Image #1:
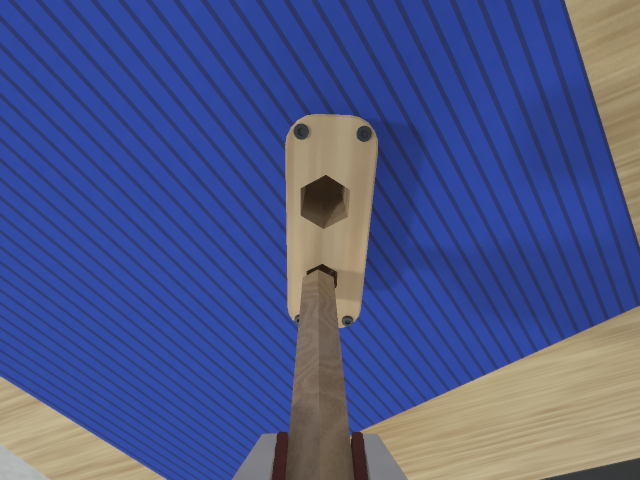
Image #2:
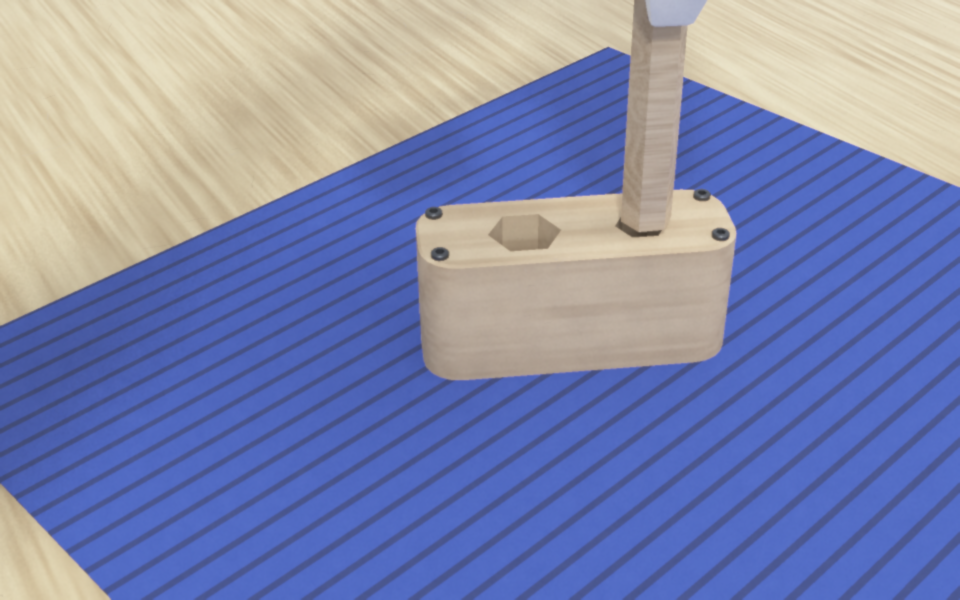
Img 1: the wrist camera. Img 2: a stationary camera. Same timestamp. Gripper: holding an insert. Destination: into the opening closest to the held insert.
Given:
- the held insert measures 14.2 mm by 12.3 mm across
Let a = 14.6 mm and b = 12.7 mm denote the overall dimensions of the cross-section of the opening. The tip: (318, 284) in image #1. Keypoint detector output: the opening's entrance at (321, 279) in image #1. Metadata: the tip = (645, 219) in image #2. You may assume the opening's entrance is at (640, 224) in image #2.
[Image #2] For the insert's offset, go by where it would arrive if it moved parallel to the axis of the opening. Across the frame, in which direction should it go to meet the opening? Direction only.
left

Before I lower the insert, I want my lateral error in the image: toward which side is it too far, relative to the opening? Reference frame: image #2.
The right.

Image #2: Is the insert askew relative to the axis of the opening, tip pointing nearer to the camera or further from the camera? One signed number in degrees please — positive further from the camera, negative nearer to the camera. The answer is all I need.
-0.7

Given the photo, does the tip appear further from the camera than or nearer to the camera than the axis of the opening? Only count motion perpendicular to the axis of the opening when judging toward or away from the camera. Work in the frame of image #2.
Nearer
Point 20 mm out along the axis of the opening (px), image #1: (321, 309)
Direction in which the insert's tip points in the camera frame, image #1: [-0.01, -0.40, 0.92]
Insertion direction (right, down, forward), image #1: [0.00, -0.40, 0.92]
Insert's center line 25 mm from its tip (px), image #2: (651, 138)
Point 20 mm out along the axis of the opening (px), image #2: (645, 161)
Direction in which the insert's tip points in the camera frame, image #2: [0.01, 0.82, 0.58]
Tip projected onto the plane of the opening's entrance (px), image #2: (645, 226)
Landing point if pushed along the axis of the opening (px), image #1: (318, 281)

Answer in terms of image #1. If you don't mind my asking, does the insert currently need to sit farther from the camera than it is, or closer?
closer
